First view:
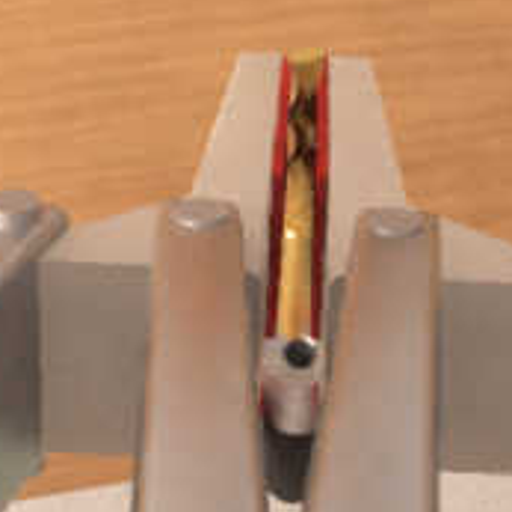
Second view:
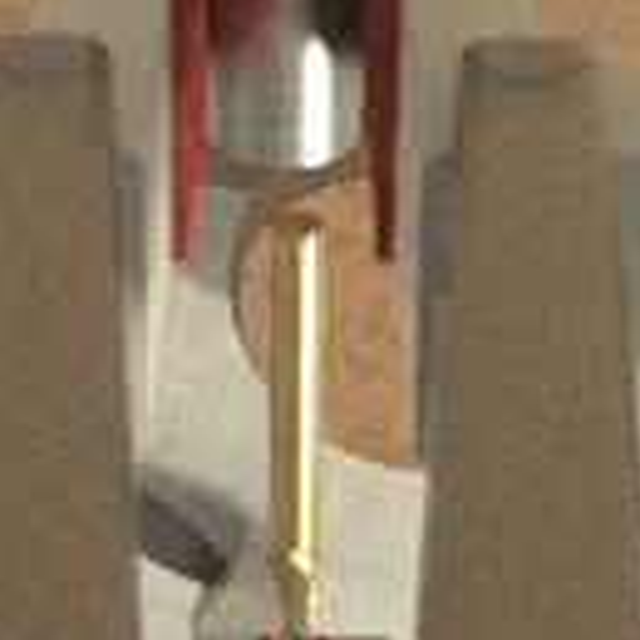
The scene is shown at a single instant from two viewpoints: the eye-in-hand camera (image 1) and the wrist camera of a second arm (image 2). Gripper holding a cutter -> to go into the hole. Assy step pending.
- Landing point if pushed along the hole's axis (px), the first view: (292, 352)
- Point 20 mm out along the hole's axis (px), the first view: (303, 282)
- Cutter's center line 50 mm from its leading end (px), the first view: (303, 114)
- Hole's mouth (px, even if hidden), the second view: (283, 128)
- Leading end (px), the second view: (297, 221)
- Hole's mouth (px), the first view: (300, 352)
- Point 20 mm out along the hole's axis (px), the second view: (280, 371)
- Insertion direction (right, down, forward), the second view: [0.01, -0.94, -0.33]
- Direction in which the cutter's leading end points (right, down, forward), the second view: [0.01, -0.94, -0.33]
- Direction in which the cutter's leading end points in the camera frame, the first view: [-0.02, 0.64, 0.77]
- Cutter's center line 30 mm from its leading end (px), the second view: (293, 567)
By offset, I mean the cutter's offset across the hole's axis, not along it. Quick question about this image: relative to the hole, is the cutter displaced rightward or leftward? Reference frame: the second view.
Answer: It's displaced rightward.
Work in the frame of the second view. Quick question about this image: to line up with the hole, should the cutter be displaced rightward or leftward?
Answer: It should be displaced leftward.
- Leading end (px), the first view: (293, 328)
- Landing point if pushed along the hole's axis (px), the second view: (299, 129)
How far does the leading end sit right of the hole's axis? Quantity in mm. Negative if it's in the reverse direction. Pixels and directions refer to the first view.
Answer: -1.1
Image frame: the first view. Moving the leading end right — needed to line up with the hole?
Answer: Yes
